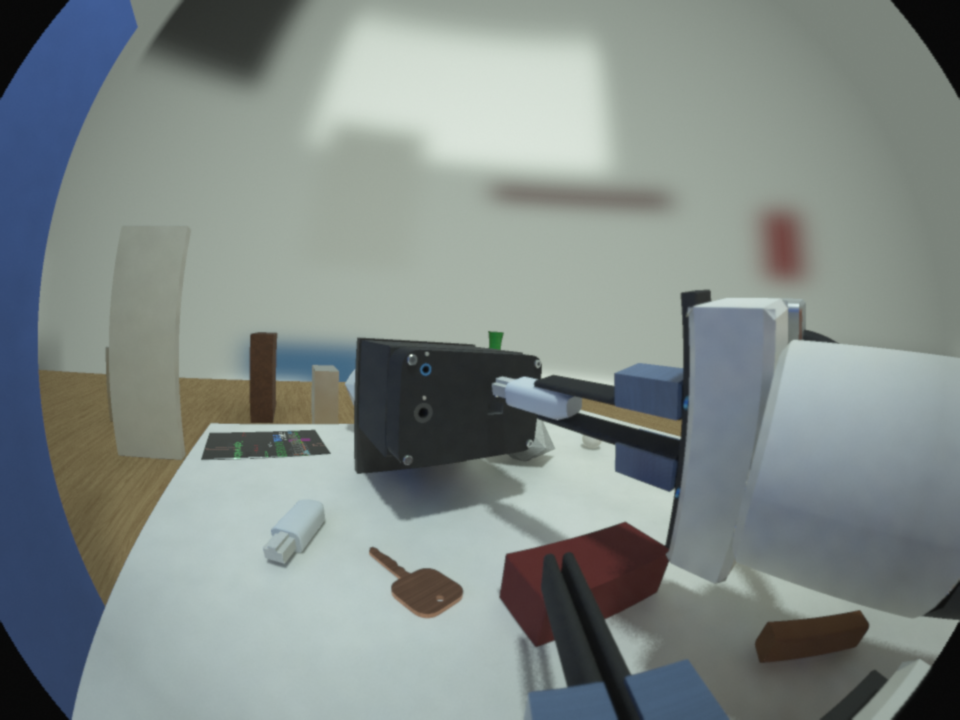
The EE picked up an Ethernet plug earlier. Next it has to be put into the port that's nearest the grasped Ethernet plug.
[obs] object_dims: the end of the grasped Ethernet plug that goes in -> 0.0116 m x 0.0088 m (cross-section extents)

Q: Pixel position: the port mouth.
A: (495, 408)
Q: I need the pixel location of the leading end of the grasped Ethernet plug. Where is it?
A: (499, 386)
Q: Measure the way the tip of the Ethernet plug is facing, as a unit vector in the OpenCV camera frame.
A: [-0.61, -0.11, 0.79]
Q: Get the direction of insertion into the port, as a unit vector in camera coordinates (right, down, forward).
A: [-0.55, -0.10, 0.83]
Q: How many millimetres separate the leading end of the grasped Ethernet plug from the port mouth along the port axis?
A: 6.2 mm
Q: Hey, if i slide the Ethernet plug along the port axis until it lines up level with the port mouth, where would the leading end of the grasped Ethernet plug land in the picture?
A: (493, 384)
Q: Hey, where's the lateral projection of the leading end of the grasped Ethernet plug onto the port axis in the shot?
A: (501, 410)
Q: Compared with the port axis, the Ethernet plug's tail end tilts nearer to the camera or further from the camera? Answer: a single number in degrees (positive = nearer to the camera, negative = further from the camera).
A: -4
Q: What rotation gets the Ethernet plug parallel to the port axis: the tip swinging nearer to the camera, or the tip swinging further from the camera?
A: Further
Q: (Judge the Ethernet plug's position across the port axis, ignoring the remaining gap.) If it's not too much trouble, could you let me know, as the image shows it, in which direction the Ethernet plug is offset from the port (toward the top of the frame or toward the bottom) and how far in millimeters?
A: Toward the top of the frame, 13.7 mm
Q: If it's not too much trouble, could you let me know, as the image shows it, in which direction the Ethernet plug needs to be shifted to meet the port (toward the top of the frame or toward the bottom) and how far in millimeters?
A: Toward the bottom of the frame, 13.7 mm
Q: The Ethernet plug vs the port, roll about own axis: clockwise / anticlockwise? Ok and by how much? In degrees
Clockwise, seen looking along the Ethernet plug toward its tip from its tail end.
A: 14° anticlockwise
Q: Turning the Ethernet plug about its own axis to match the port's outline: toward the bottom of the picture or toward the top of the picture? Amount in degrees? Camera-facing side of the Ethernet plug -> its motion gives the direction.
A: 14° up
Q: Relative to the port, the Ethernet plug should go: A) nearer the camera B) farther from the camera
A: B
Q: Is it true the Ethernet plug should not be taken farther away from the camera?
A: No
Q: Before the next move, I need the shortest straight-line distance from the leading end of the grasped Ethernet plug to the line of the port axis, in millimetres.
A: 15.5
